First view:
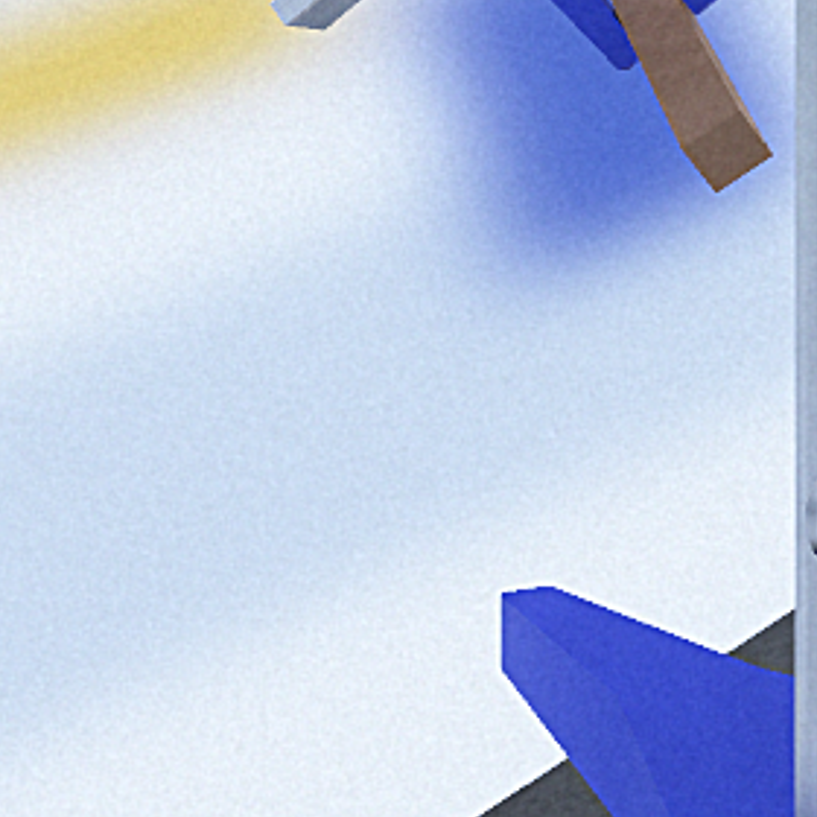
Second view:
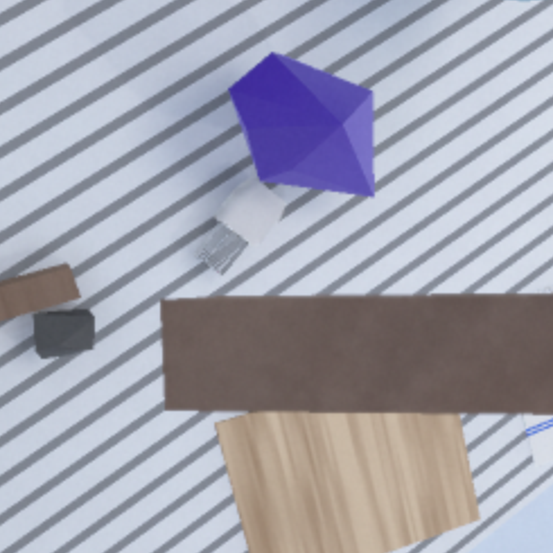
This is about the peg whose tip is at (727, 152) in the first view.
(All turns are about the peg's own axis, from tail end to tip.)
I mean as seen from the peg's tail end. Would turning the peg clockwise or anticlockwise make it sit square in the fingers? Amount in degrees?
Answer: clockwise, 4°
